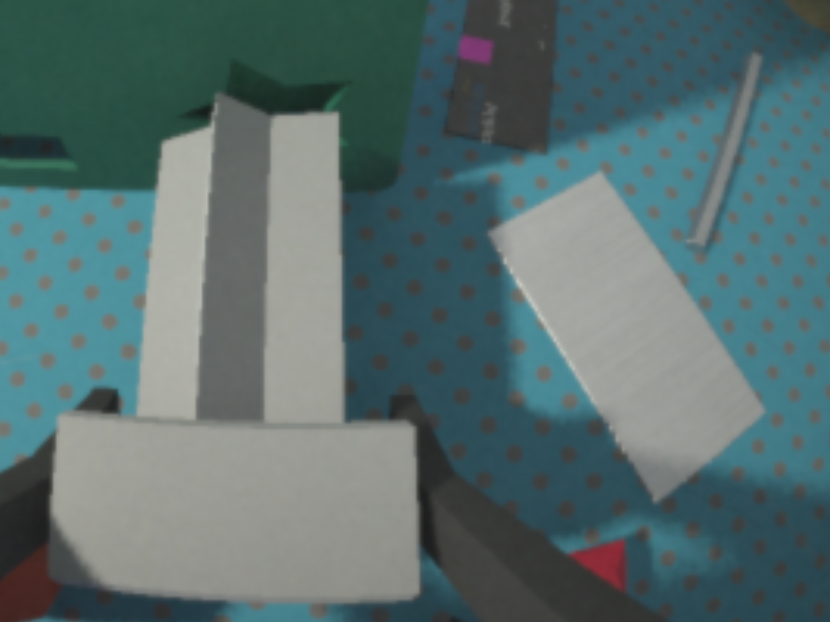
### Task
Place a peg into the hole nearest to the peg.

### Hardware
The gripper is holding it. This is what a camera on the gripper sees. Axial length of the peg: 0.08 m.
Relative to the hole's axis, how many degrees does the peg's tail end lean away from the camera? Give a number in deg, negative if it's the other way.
+3

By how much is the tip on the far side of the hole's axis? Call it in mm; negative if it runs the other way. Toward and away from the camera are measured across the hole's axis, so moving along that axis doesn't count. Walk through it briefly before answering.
Tip at [257, 142], hole at [271, 116]
Gap along the axis ≈ 7.0 mm
Pushed straight in, it lands at [259, 112]
Its miss has a component of 3.2 px closer to the camera
Scale that way ≈ 2.82 px/mm
Offset = 3.2 / 2.82 = 1.1 mm
So: -1.1

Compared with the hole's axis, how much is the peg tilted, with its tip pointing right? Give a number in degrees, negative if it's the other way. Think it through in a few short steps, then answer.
Tip at [257, 142]
50 mm back along its center line: [248, 406]
If it were straight, that would be at [246, 404]
The difference has a component of 1.6 px right
At about 6.17 px/mm, that's 1.6 / 6.17 = 0.3 mm
Its tail end leans asin(0.3 / 50) = 0° that way
So: 0

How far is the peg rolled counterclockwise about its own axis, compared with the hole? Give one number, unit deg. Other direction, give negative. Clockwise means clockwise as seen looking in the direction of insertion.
-1
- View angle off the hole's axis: 56°
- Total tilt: 3°
